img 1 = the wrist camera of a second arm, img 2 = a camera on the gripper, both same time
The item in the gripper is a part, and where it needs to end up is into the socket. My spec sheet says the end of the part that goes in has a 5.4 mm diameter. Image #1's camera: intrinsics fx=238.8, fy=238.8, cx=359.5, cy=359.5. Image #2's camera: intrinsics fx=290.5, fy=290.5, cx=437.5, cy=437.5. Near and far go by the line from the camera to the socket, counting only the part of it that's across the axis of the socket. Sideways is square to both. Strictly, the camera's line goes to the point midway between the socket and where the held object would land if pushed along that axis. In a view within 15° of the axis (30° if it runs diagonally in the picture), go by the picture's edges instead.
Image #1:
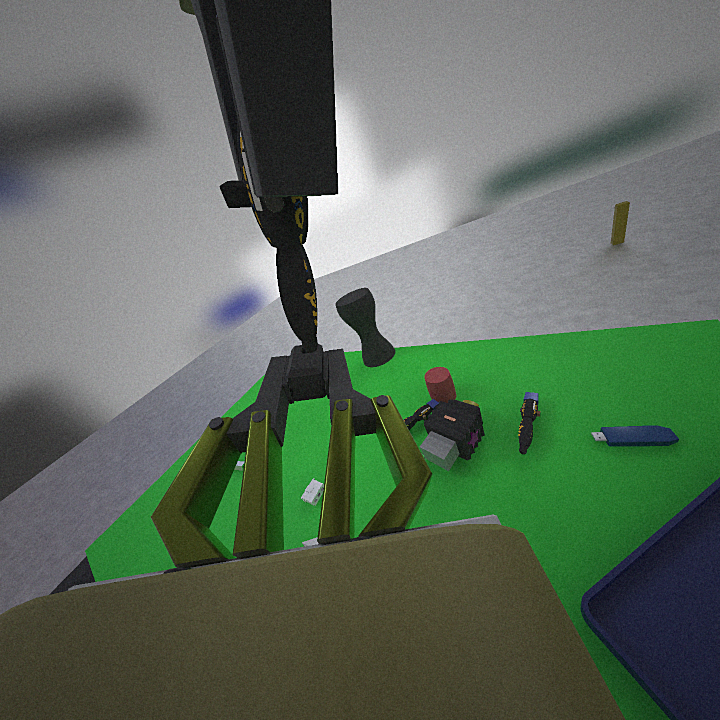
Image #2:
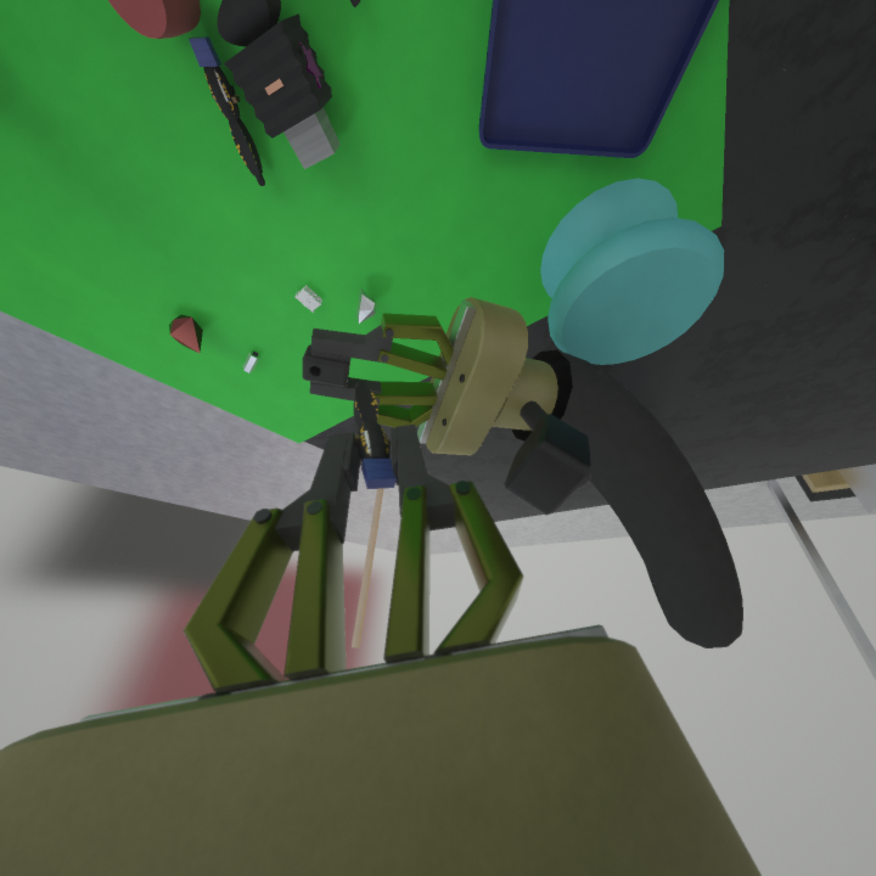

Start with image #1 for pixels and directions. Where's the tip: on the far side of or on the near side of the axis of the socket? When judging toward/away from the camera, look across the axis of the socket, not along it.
near side

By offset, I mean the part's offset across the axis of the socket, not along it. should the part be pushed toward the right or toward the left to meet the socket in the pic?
toward the left

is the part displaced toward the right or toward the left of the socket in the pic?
toward the right

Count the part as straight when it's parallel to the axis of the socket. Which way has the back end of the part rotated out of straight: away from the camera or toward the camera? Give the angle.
Toward the camera, 10.0°

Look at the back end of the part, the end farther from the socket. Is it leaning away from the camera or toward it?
Toward it
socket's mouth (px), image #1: [306, 349]
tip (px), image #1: [311, 349]
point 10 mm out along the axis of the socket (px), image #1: [302, 330]
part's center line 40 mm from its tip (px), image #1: [284, 226]
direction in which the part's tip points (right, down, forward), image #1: [0.02, 0.71, 0.70]
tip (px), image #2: [359, 384]
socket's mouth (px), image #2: [315, 371]
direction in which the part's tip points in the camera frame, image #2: [-0.30, -0.66, 0.69]
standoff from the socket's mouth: 14.6 mm
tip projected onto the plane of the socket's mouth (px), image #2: [361, 370]
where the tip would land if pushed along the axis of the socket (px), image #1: [318, 380]
